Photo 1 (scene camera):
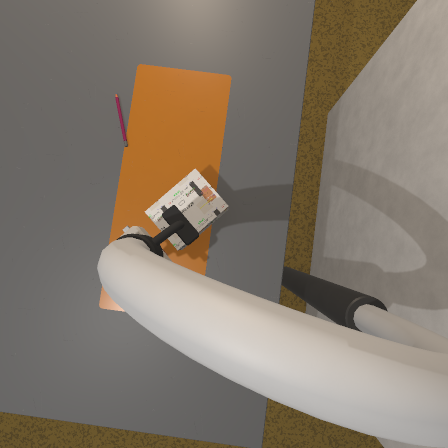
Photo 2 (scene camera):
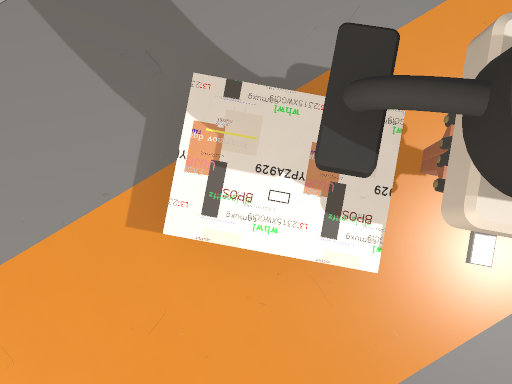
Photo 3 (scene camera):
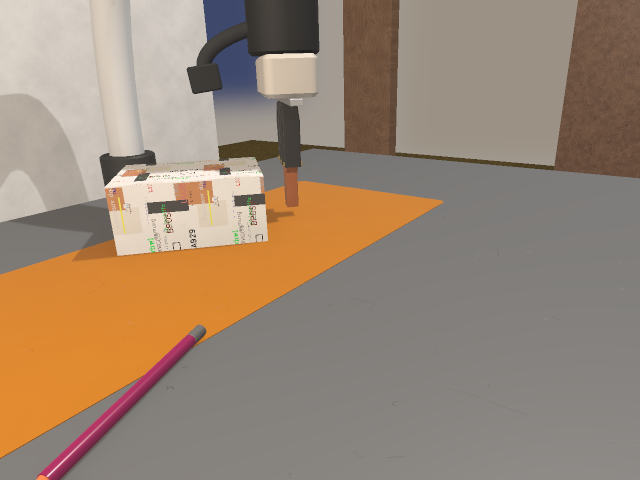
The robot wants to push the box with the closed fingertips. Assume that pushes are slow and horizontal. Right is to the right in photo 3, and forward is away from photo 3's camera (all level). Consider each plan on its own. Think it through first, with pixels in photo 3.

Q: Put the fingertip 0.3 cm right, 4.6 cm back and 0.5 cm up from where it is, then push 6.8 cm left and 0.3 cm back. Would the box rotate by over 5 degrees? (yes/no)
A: Center of mass: (193, 201)
Path: (291, 212) to (222, 215)
The line of the push goes through the center of mass.
That leaves almost no lever to turn it.
Answer: no

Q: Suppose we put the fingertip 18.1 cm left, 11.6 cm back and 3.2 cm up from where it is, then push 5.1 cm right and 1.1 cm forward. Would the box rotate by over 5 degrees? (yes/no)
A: Center of mass: (193, 201)
Path: (63, 211) to (129, 206)
Looking along the push, its line passes 4.6 cm right of the center of mass.
Pushing on the right turns it counterclockwise.
Answer: yes
